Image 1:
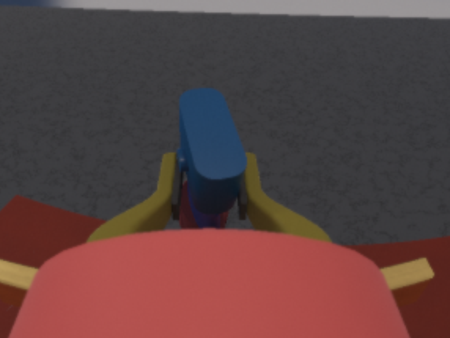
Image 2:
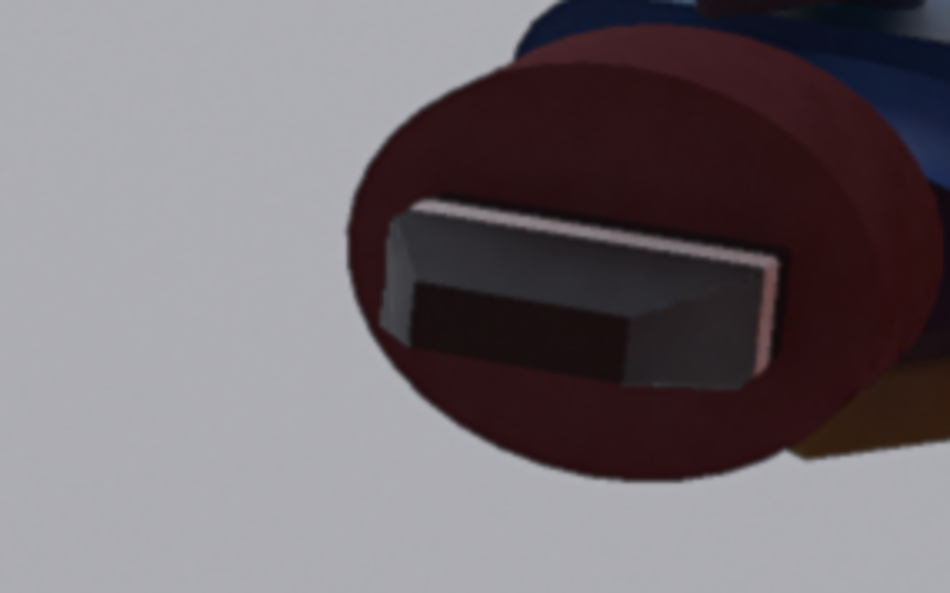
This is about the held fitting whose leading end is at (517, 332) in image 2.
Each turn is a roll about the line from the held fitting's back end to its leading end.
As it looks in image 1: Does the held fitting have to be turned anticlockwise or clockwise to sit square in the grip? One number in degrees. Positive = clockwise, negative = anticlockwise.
13
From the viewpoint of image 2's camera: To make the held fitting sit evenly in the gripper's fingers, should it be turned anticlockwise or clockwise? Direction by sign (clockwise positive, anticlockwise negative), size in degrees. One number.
-13
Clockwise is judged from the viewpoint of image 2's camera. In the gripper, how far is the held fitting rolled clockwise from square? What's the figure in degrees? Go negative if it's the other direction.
13
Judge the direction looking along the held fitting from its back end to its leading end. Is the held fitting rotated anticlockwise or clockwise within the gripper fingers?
anticlockwise
